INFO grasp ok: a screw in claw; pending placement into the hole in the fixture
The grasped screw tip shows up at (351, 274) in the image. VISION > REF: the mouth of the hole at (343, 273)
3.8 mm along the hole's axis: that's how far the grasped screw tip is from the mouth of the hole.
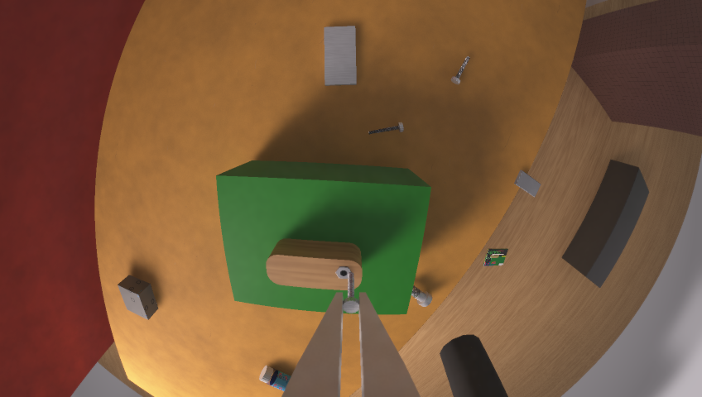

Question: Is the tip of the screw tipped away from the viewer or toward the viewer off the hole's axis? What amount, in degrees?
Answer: 0°
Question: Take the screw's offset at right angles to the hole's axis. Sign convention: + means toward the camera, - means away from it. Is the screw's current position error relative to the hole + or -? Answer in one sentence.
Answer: The error is +.
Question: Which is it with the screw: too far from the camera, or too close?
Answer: Too close to the camera, 1.9 mm.
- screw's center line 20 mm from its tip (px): (351, 292)
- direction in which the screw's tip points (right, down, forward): [0.00, -0.29, 0.96]
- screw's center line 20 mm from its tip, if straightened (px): (351, 292)
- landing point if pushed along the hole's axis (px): (351, 271)
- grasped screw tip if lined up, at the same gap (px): (343, 276)
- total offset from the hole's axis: 0.0053 m
